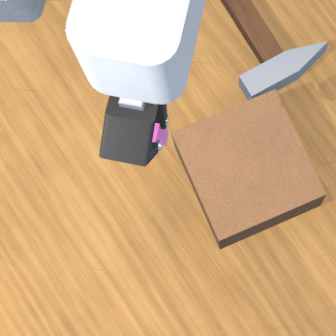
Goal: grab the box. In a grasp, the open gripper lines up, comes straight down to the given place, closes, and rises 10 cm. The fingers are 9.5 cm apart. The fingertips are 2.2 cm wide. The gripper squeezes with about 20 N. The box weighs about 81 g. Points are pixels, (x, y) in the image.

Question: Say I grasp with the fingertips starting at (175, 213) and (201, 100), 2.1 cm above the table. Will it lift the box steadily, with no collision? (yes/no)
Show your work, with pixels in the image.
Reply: Way in: clear.
The fingers overlap it by 1.8 cm from their tips.
They meet a corner or a slope.
That's too steep for friction to hold.
Answer: no
